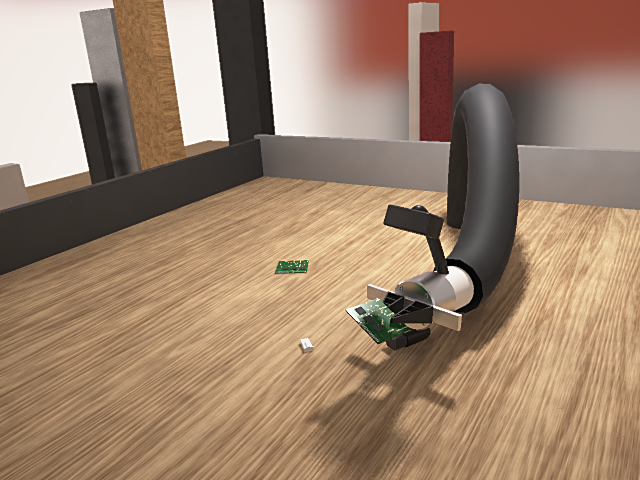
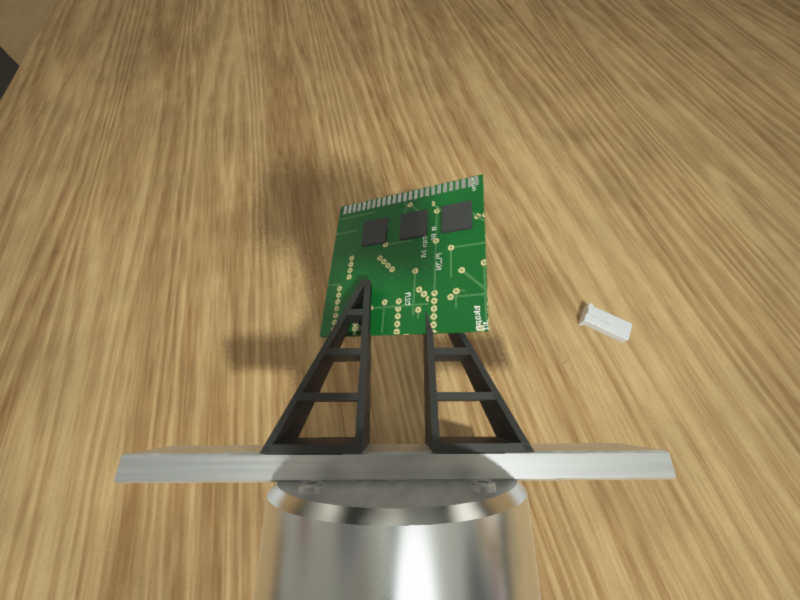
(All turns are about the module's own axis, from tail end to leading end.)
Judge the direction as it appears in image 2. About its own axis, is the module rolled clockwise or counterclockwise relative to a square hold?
Counterclockwise
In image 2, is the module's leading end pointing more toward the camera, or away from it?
Away
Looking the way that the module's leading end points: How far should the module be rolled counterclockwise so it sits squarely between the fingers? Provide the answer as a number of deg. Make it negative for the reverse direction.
-23.2
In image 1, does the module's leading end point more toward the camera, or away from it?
Toward
